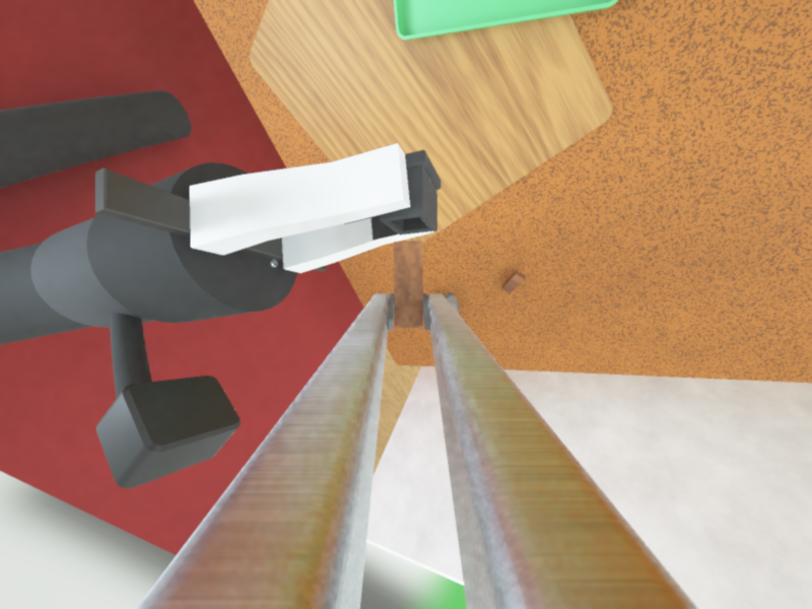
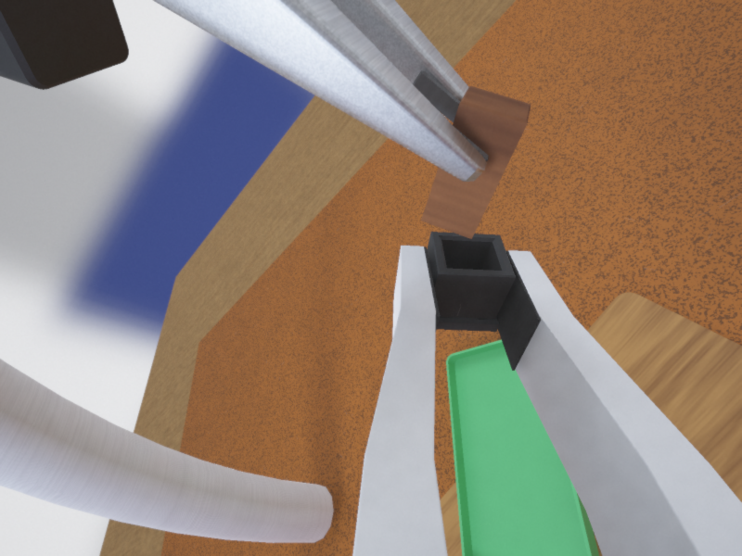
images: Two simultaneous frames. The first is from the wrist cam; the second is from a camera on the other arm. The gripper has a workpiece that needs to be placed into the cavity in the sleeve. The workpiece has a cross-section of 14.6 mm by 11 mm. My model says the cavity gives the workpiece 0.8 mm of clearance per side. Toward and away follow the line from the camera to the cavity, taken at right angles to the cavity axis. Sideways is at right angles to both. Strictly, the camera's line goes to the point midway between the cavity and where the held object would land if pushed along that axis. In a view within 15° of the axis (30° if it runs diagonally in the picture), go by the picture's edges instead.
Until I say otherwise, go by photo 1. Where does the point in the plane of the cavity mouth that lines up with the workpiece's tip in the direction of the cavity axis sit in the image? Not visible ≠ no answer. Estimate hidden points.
(407, 219)
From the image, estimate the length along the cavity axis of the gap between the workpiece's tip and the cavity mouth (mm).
10
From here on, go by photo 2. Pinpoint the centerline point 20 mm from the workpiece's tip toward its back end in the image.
(475, 156)
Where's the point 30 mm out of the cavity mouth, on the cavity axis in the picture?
(503, 161)
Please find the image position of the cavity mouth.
(471, 252)
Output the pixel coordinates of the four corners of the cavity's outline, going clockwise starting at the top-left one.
(441, 237), (493, 239), (503, 268), (447, 266)
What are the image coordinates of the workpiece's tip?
(449, 219)
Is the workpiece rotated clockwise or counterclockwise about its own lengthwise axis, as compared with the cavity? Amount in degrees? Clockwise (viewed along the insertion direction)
21 deg clockwise
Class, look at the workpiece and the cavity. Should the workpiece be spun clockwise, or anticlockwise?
anticlockwise
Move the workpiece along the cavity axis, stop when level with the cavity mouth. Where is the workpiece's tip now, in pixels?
(442, 246)
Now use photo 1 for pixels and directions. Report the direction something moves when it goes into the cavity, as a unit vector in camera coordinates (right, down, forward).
[0.00, -1.00, 0.06]
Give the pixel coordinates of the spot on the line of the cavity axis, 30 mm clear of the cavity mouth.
(410, 295)
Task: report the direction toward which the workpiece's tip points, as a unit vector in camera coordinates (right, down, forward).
[-0.01, -1.00, -0.04]
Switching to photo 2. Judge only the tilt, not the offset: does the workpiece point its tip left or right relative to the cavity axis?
Left
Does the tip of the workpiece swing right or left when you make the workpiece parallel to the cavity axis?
Right
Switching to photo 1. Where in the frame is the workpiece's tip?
(407, 244)
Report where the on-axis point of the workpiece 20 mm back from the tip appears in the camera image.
(408, 293)
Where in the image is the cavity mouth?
(410, 226)
